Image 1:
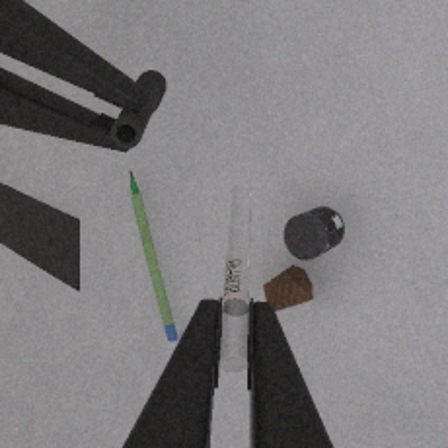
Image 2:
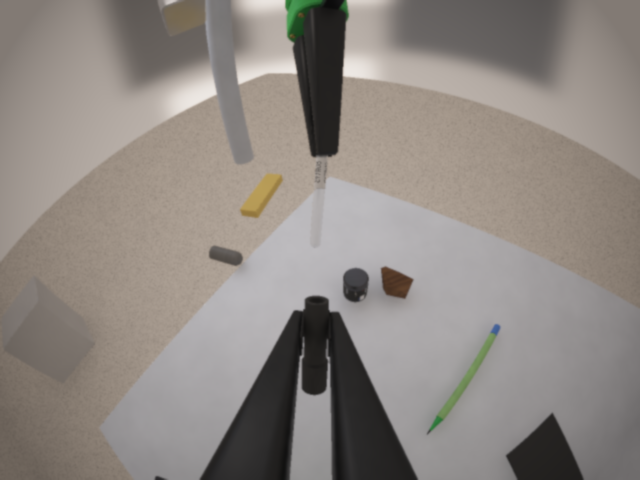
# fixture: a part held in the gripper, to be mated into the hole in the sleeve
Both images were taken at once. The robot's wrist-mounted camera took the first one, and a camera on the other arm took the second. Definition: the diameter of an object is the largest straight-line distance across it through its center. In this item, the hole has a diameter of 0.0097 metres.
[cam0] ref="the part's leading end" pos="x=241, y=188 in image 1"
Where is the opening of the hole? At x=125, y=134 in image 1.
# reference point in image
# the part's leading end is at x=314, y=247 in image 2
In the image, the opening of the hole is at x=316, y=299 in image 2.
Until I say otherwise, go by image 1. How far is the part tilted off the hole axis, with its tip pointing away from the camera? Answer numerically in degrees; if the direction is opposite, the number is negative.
-3

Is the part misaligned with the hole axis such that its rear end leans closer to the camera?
No

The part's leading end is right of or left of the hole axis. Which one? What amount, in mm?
Right, 56.5 mm

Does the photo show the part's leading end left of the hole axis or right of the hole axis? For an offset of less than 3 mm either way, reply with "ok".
Right
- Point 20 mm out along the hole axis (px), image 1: x=115, y=154
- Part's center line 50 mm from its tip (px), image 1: x=237, y=266
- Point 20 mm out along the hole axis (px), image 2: x=317, y=267
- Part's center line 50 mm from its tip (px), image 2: x=319, y=184
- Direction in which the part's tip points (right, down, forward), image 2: [-0.08, 0.99, 0.14]
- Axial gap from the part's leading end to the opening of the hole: 20.8 mm
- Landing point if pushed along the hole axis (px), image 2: x=314, y=273
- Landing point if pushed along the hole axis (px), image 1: x=242, y=165
